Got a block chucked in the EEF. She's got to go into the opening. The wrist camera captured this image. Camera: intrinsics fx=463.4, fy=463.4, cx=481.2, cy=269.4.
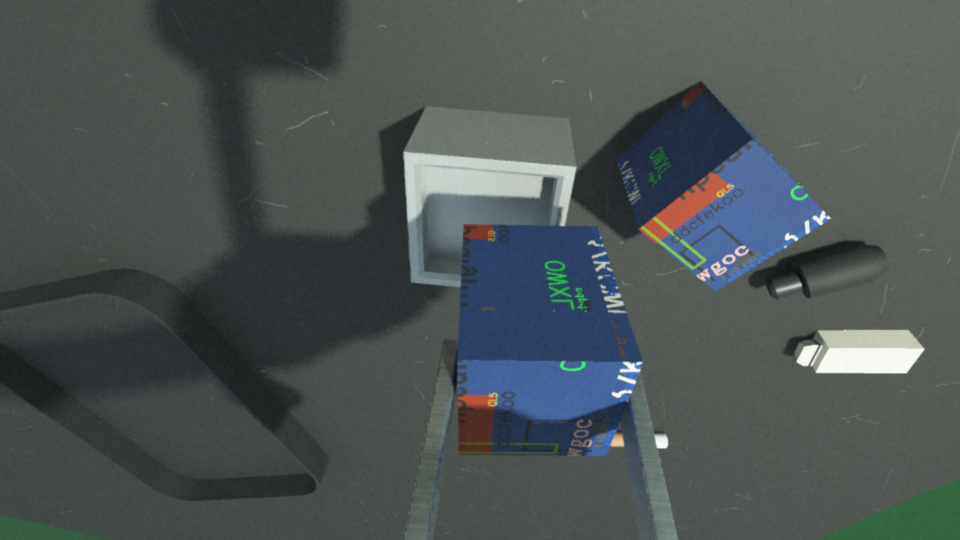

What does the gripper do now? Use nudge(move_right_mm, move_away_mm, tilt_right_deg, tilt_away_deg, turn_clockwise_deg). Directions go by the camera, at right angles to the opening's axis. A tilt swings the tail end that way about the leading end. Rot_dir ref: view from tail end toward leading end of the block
nudge(-15.9, -1.9, -5, -1, 2)

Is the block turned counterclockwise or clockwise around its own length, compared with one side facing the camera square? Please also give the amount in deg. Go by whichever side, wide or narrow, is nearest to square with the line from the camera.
clockwise, 10 degrees

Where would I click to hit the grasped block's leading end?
[525, 275]

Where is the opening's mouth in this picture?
[484, 231]

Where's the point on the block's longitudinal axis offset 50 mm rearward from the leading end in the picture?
[539, 401]

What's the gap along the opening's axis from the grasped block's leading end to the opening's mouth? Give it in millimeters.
21.7 mm

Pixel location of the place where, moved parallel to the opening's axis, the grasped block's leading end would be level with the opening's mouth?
[525, 239]

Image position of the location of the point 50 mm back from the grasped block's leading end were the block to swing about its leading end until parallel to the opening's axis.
[522, 398]
